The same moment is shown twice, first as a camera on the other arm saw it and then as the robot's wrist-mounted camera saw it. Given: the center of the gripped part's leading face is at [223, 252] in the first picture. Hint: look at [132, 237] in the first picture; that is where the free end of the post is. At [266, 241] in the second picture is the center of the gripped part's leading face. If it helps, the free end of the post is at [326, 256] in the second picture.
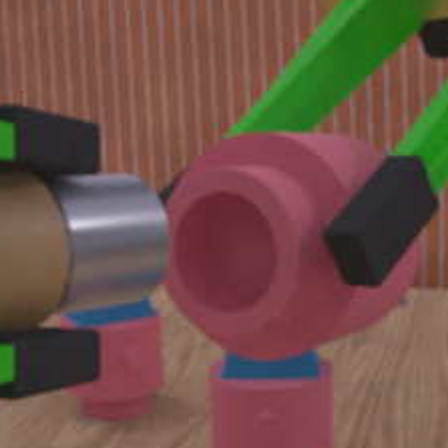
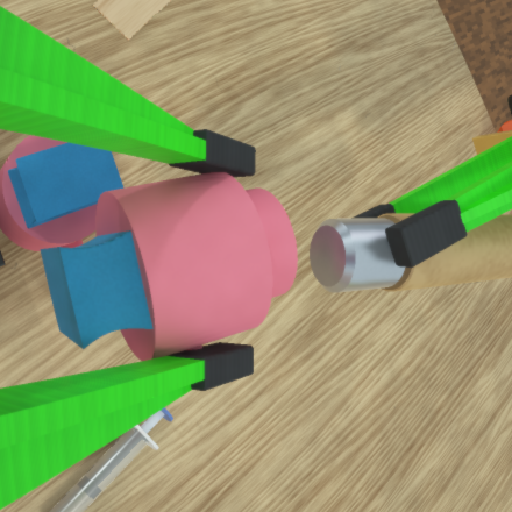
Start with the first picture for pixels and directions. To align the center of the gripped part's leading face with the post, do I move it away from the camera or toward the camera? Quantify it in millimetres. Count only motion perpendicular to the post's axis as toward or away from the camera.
away, 4.5 mm

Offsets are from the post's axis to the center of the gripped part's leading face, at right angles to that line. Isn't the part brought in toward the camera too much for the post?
Yes

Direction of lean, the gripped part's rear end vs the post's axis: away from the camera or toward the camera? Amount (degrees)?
away, 10 degrees

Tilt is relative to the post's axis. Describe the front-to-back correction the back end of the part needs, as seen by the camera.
Leaning toward the camera

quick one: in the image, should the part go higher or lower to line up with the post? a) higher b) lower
a

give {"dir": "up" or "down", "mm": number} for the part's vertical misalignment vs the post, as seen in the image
{"dir": "down", "mm": 4.8}

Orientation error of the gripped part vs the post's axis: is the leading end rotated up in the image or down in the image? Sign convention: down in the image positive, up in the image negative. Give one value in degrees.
1
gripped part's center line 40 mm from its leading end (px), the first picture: [319, 236]
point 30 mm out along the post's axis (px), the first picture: [243, 225]
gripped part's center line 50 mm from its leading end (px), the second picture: [101, 283]
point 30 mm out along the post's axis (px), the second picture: [238, 261]
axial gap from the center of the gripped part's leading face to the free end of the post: 18.3 mm
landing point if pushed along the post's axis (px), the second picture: [318, 239]
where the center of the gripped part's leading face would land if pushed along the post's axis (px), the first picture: [153, 262]
